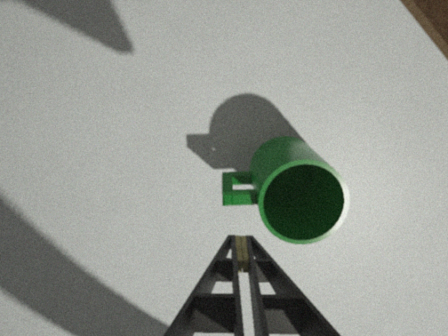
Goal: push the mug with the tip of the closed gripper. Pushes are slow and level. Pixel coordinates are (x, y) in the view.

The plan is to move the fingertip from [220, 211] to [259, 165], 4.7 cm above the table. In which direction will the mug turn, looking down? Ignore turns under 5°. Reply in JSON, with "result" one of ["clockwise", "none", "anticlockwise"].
{"result": "clockwise"}
